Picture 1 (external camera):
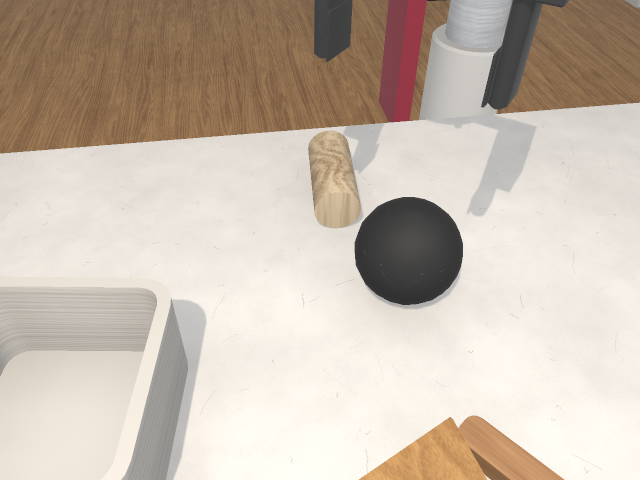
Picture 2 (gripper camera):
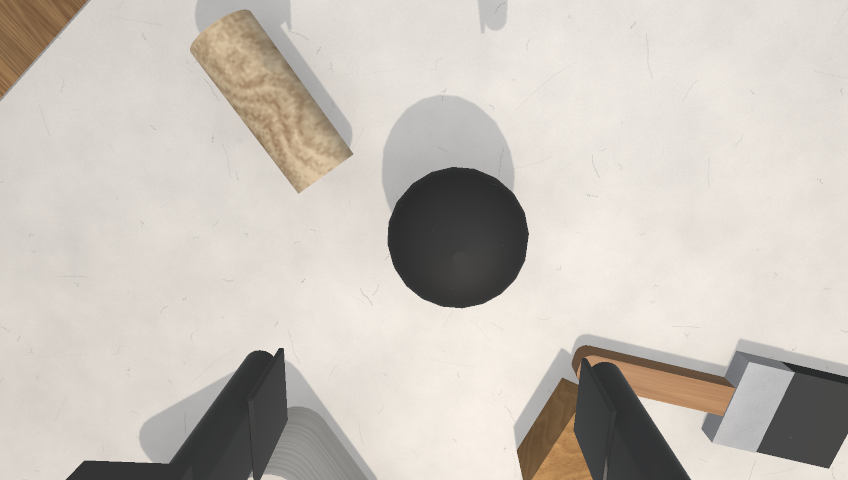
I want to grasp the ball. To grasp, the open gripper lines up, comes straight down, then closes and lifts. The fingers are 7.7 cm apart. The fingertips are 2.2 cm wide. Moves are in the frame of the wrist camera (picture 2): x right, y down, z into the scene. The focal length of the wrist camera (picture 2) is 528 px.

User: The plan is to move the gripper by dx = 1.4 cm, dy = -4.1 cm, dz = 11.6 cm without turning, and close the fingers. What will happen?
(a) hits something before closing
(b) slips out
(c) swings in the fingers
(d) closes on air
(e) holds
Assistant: e

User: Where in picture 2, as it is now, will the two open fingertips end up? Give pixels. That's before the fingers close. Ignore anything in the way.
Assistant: [377, 234] and [536, 238]

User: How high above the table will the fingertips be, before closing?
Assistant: 2.7 cm

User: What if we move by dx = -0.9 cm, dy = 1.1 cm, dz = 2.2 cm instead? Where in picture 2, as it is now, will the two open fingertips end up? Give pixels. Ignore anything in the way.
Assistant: [276, 401] and [528, 410]

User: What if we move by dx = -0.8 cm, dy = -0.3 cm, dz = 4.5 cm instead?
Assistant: [296, 342] and [516, 349]

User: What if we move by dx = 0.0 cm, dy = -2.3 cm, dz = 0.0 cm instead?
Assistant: [286, 296] and [577, 305]

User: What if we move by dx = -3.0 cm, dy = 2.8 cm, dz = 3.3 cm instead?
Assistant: [221, 443] and [456, 452]

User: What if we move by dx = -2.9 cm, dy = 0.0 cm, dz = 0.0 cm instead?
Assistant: [175, 384] and [465, 394]

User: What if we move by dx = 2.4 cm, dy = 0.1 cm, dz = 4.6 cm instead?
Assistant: [386, 351] and [606, 358]

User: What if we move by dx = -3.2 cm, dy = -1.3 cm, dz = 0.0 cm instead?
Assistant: [165, 337] and [454, 346]
